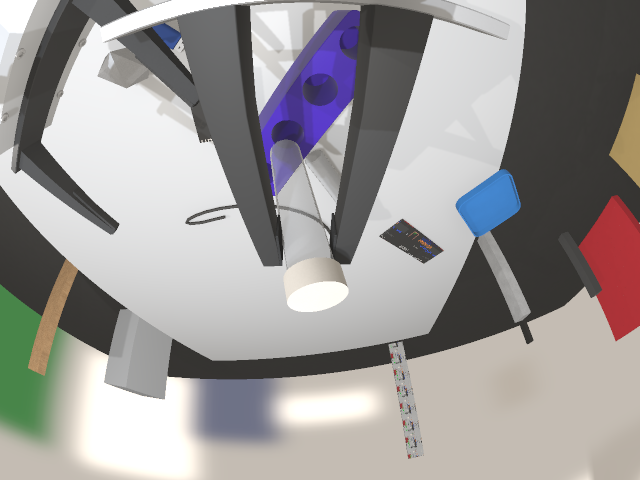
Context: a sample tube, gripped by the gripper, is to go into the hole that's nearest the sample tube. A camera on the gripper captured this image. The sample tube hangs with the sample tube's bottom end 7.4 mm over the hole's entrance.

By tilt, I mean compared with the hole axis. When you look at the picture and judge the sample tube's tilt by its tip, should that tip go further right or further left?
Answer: The tip should go further right.
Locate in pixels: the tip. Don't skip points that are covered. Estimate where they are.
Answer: [284, 152]
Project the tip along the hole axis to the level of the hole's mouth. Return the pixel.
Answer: [285, 147]
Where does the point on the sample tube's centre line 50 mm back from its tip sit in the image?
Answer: [293, 191]
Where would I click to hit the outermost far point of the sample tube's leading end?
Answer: [284, 163]
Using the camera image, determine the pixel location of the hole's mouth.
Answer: [287, 134]
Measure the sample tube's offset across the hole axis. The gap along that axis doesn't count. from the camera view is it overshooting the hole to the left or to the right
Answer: to the left
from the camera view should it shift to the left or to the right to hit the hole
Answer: to the right
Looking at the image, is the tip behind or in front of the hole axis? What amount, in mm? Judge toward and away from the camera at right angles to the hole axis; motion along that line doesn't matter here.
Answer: Behind, 12.0 mm
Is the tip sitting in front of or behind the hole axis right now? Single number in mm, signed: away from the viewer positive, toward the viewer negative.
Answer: 12.0
